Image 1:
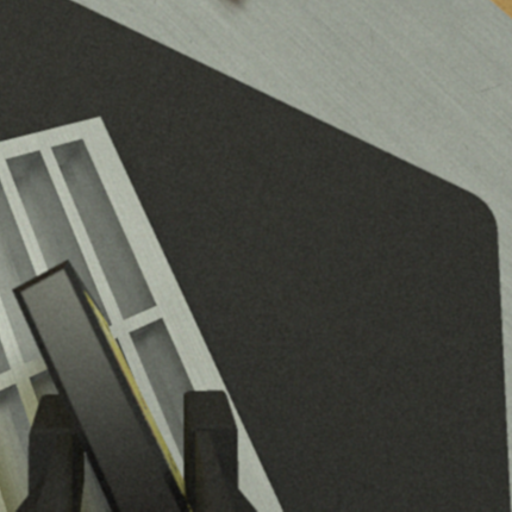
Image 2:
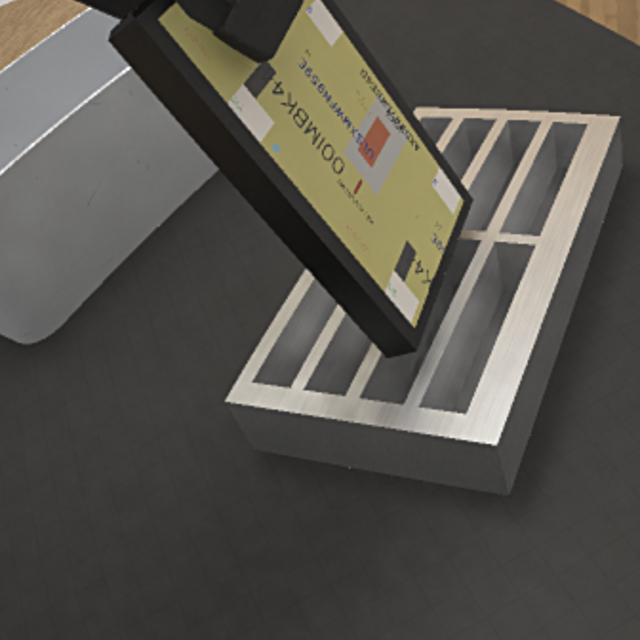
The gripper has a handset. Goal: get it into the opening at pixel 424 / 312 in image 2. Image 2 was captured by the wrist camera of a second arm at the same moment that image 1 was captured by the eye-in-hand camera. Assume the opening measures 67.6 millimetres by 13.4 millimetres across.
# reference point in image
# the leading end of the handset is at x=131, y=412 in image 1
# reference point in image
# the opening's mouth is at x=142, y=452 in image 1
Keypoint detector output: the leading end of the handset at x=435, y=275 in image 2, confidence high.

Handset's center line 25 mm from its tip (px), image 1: x=131, y=419
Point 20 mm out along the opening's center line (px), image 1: x=165, y=444
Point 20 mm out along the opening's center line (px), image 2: x=409, y=260
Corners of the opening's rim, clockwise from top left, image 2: x=442, y=237, x=481, y=240, x=403, y=404, x=358, y=398
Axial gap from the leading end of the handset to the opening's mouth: 4.2 mm
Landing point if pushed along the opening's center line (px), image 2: x=437, y=285
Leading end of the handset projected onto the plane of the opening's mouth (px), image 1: x=127, y=414

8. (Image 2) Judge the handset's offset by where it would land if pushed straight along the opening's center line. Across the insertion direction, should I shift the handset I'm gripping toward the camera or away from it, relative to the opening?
I should shift it toward the camera.

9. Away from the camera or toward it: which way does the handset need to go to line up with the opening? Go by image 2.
toward

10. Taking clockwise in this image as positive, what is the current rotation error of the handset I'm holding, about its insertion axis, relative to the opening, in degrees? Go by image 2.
-4°

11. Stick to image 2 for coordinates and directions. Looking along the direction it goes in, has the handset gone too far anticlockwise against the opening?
Yes

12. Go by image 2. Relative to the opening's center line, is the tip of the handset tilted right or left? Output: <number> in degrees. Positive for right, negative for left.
+20

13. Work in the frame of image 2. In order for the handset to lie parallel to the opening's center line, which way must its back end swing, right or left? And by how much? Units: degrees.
Right, 20 degrees

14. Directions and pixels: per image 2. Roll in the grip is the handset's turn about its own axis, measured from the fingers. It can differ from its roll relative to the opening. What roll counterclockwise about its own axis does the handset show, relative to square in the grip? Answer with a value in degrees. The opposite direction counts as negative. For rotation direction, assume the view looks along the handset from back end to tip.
+28

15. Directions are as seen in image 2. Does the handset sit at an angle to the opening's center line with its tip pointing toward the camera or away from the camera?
Toward

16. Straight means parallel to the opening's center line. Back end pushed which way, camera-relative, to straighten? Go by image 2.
Toward the camera.

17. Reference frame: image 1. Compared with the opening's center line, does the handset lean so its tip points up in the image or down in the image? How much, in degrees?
Up, 5 degrees

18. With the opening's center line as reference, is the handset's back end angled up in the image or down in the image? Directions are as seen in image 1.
Down
